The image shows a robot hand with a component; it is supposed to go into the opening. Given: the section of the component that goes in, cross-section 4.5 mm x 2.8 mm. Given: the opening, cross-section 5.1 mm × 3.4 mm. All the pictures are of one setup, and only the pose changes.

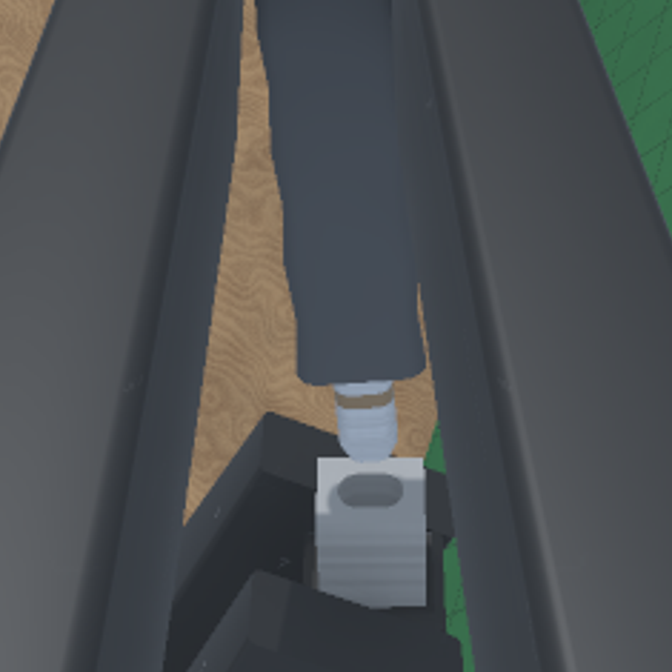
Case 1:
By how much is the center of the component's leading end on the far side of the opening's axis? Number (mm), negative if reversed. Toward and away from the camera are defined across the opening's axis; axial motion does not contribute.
1
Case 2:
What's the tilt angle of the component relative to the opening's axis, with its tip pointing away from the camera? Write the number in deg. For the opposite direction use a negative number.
-7
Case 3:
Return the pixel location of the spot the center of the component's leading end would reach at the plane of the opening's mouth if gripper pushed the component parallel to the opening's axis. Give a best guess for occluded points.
(371, 479)
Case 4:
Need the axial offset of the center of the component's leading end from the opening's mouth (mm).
3

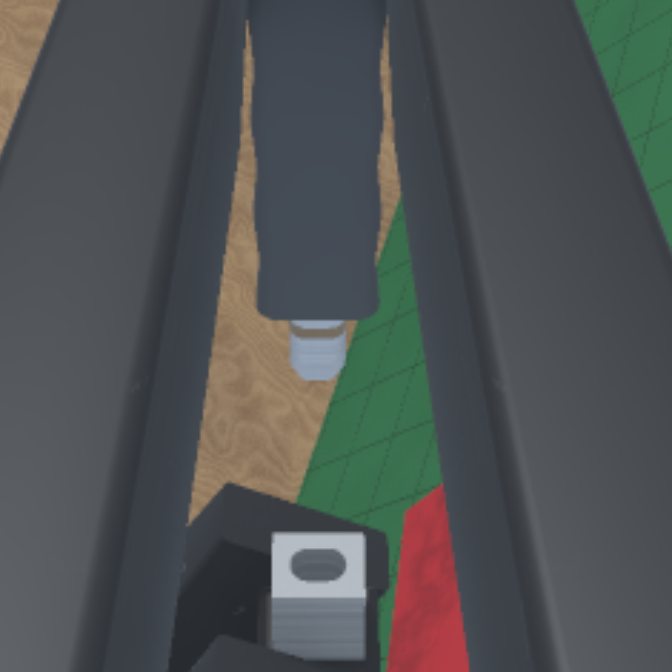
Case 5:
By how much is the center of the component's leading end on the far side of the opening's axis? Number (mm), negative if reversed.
0
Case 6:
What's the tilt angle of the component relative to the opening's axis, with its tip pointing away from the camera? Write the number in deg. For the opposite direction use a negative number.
0
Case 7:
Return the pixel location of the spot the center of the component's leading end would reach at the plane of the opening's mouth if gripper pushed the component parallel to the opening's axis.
(318, 564)
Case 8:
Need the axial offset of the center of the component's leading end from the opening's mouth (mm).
26

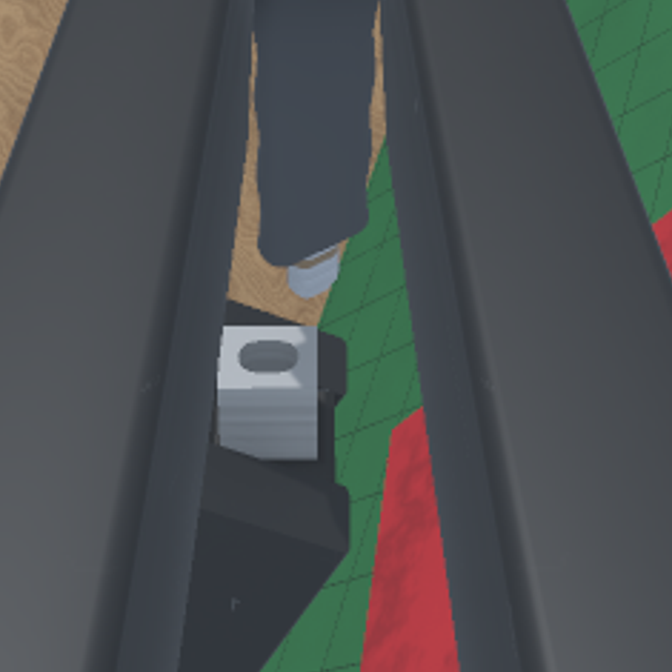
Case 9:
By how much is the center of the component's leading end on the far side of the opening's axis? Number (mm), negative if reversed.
6
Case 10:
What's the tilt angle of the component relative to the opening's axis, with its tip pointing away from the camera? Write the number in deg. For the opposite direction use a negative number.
10
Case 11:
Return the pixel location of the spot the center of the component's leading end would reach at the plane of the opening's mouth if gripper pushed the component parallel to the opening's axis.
(312, 306)
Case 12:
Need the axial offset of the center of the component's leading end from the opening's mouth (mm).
3

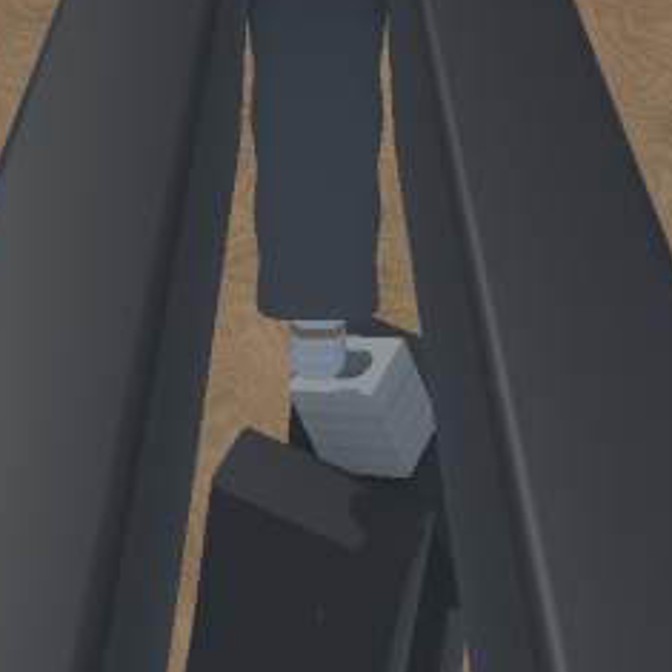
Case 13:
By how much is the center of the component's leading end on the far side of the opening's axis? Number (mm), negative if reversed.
-3
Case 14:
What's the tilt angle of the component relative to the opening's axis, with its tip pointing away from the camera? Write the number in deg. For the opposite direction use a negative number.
16
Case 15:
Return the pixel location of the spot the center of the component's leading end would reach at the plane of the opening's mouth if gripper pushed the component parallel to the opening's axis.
(328, 393)
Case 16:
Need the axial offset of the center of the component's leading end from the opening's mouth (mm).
2

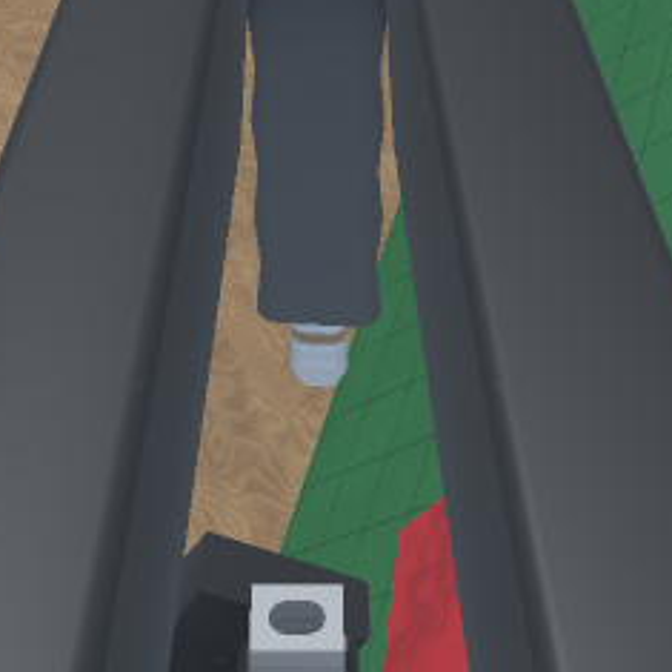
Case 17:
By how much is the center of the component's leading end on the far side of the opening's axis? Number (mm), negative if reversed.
2
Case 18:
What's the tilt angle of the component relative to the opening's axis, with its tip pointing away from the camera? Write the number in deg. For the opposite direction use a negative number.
-1
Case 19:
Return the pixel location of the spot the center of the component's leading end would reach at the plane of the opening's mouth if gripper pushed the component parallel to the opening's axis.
(319, 596)
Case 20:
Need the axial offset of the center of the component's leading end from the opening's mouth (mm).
30

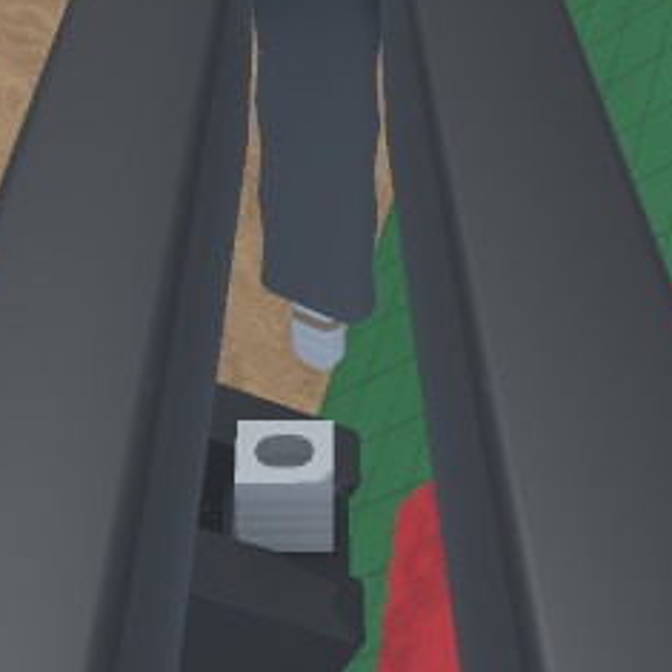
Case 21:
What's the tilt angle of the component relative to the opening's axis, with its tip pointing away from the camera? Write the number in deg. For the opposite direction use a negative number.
3
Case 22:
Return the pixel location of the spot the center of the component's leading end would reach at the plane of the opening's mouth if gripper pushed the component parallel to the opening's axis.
(318, 450)
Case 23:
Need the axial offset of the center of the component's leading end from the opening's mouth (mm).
12

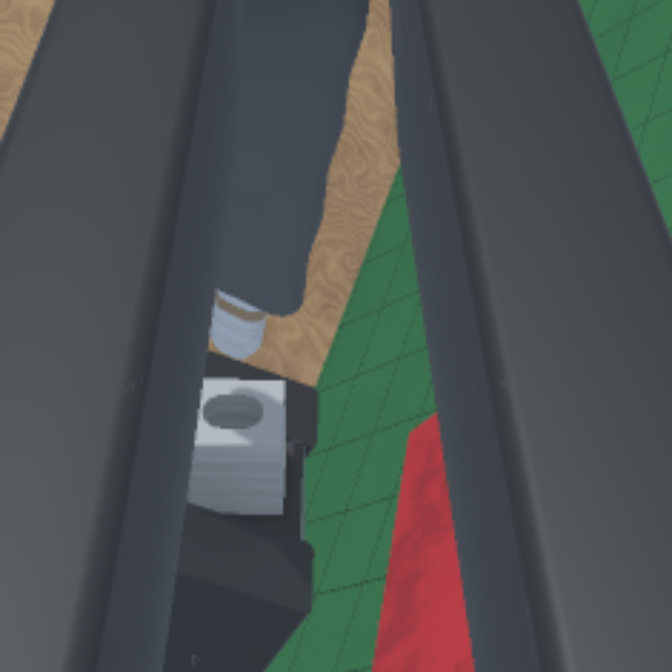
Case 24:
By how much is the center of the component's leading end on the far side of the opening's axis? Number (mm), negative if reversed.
3
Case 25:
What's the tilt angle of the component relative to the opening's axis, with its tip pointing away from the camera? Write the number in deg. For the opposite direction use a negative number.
2
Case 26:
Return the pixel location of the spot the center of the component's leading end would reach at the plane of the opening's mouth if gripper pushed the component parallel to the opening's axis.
(234, 385)
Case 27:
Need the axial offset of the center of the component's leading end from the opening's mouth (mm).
5

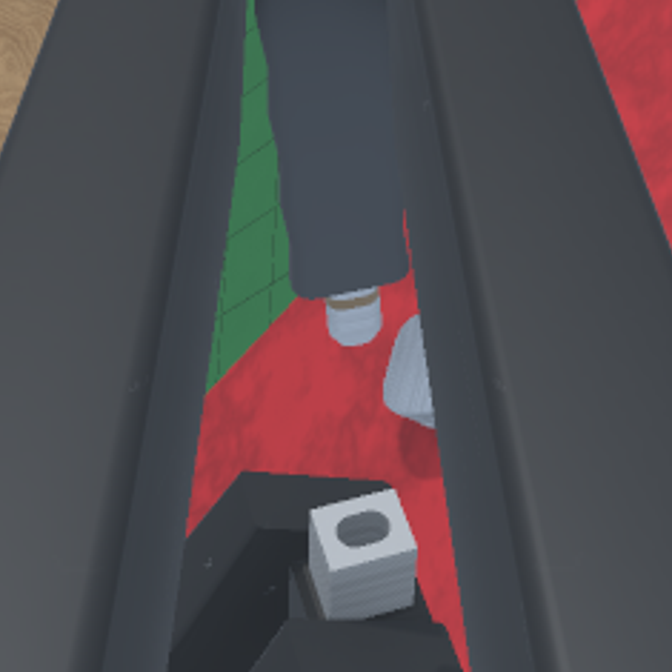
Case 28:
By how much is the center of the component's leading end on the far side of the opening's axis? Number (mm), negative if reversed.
0
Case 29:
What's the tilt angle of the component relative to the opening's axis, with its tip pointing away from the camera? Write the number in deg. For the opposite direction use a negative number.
2
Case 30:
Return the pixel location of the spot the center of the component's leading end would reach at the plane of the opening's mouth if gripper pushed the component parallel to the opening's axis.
(348, 526)
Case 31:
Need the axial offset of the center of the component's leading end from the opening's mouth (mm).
27
